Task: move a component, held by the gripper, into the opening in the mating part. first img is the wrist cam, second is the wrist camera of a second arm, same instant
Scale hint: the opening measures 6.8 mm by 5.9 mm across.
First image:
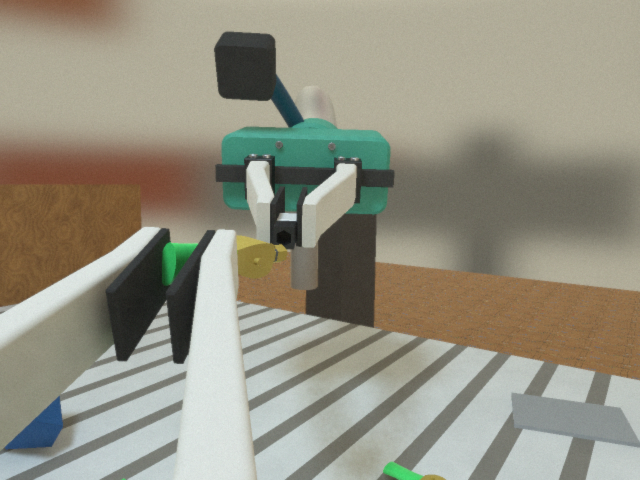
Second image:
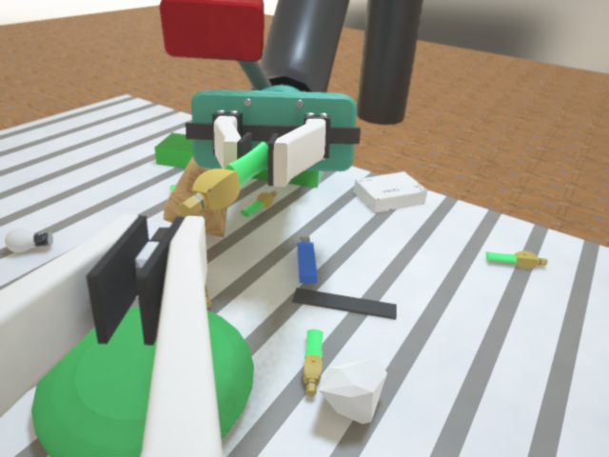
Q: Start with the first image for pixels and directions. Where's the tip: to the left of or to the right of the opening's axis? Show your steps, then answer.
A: Tip at [280, 253], opening at [283, 238]
Gap along the axis ≈ 22.9 mm
Pushed straight in, it lands at [287, 235]
Its miss has a component of 2.1 px to the right
Scale that way ≈ 2.5 px/mm
Offset = 2.1 / 2.5 = 0.8 mm
Answer: Right
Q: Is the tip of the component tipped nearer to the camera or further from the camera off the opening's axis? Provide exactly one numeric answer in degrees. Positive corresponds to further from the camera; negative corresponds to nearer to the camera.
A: 3
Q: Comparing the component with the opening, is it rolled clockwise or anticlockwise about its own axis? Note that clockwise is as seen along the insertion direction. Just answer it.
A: Clockwise
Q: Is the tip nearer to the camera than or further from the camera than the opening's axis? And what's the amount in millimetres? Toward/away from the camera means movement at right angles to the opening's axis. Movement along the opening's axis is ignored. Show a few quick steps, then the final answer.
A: The first image: tip at [280, 253], opening at [283, 238]
The second image: tip at [185, 210], opening at [173, 240]
Let g be the gap along the axis, d the offset away from the first image's camera, and s the offset to the right in the first image
s ≈ 0.9 mm
In the first image it looks 5.4 mm out along the axis: 0.31 g + 0.95 d - 0.01 s = 5.4
In the second image it looks 11.5 mm out along the axis: 0.48 g - 0.56 d - 0.67 s = 11.5
Solving: g = 23.1 mm, d = -1.8 mm
Answer: 1.8 mm nearer
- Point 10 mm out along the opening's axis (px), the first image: [281, 245]
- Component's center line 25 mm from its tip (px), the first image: [233, 257]
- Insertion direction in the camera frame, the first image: [0.03, -0.29, 0.95]
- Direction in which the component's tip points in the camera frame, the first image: [0.52, -0.03, 0.85]
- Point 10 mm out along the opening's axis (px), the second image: [180, 228]
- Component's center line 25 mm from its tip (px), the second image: [227, 180]
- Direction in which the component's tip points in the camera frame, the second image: [-0.51, 0.51, -0.70]
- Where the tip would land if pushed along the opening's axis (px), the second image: [168, 236]
